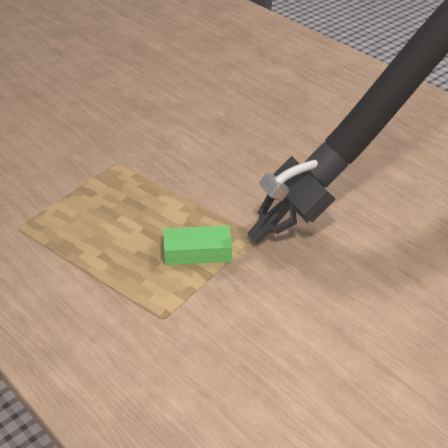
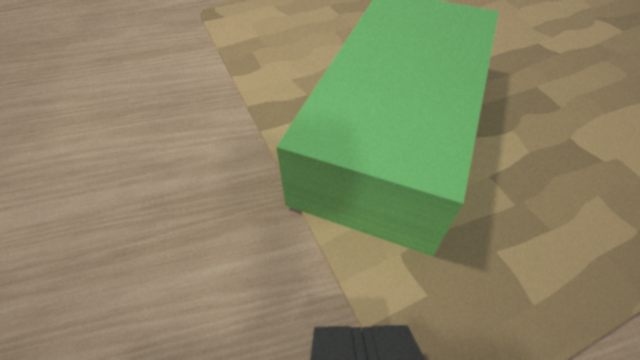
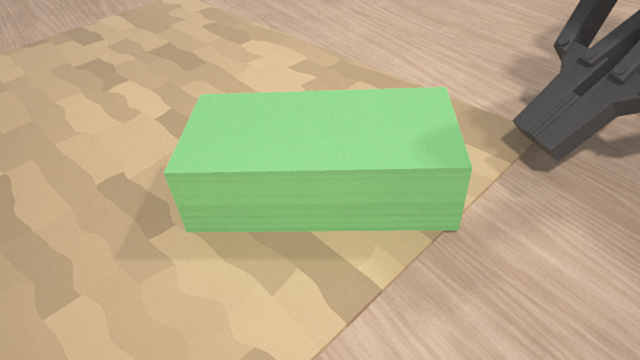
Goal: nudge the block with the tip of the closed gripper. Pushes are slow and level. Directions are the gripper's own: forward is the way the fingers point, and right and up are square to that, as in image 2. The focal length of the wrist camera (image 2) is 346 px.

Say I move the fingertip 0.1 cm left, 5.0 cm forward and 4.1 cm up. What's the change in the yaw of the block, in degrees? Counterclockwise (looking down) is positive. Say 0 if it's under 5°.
-7
